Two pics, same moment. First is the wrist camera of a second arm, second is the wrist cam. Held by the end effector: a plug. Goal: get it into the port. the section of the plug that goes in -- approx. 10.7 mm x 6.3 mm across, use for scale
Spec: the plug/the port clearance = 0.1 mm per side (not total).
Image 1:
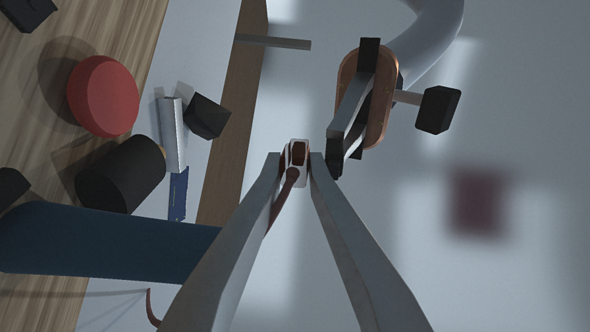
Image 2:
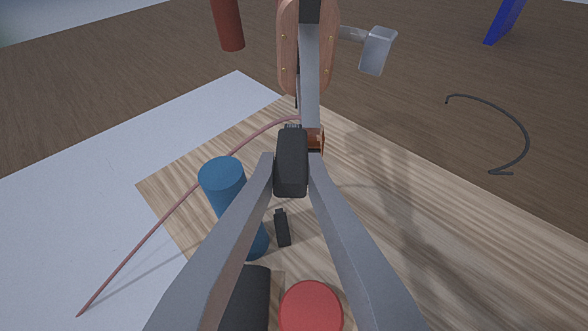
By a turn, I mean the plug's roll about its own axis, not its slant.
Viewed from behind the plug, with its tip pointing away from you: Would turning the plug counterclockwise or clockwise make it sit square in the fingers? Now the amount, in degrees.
0 deg
